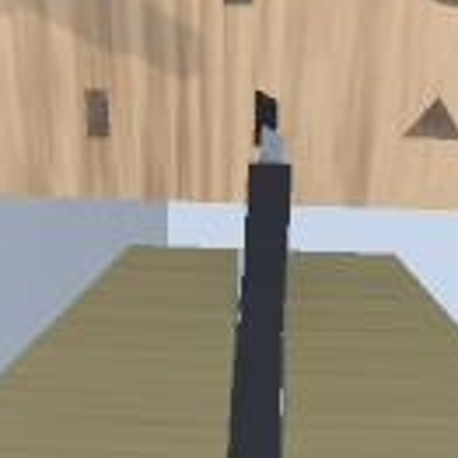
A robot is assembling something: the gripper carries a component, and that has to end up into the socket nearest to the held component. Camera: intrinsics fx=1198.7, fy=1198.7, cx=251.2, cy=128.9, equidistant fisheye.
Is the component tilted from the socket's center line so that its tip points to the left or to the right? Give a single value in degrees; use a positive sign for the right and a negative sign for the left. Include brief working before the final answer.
Tip at (271, 153)
20 mm back along its center line: (258, 363)
If it were straight, that would be at (265, 363)
The difference has a component of 6.8 px to the left
At about 15.59 px/mm, that's 6.8 / 15.59 = 0.4 mm
Its back end leans asin(0.4 / 20) = 1° that way, so its tip points to the right
Final answer: 1

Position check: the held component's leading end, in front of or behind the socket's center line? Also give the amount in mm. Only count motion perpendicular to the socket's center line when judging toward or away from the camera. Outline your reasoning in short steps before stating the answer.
Tip at (271, 153), socket at (266, 119)
Gap along the axis ≈ 6.4 mm
Pushed straight in, it lands at (273, 99)
Its miss has a component of 20.1 px toward the viewer
Scale that way ≈ 9.47 px/mm
Offset = 20.1 / 9.47 = 2.1 mm
Final answer: in front, 2.1 mm

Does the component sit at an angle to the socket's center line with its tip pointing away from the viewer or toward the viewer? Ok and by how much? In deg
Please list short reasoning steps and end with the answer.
Tip at (271, 153)
20 mm back along its center line: (258, 363)
If it were straight, that would be at (265, 363)
The difference has a component of 0.0 px away from the viewer
At about 9.41 px/mm, that's 0.0 / 9.41 = 0.0 mm
Its back end leans asin(0.0 / 20) = 0° that way
Final answer: 0°

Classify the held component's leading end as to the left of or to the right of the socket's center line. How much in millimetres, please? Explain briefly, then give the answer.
Tip at (271, 153), socket at (266, 119)
Gap along the axis ≈ 6.4 mm
Pushed straight in, it lands at (273, 99)
Its miss has a component of 6.7 px to the right
Scale that way ≈ 12.43 px/mm
Offset = 6.7 / 12.43 = 0.5 mm
Final answer: right, 0.5 mm

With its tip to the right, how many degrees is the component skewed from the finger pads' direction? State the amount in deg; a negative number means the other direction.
1
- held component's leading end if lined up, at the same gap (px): (264, 173)
